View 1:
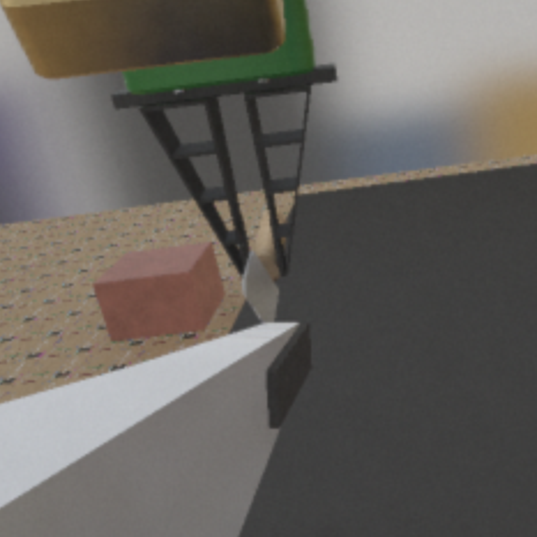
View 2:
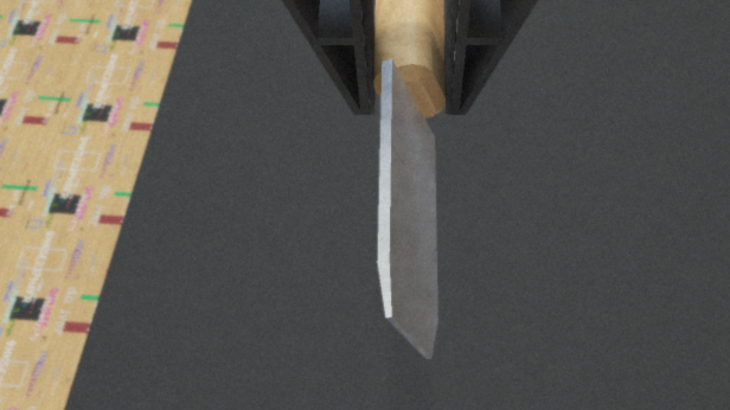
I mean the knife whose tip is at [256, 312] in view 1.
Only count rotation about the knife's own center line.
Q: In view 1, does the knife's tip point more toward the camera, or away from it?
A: Toward

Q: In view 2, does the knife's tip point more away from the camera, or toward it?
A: Toward

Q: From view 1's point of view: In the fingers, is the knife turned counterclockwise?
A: Yes

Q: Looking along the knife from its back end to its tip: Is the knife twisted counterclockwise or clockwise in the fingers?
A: Clockwise

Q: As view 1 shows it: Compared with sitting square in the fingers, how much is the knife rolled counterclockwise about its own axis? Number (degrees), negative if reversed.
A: +20

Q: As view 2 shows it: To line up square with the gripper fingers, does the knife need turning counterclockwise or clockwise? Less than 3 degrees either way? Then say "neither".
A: Clockwise
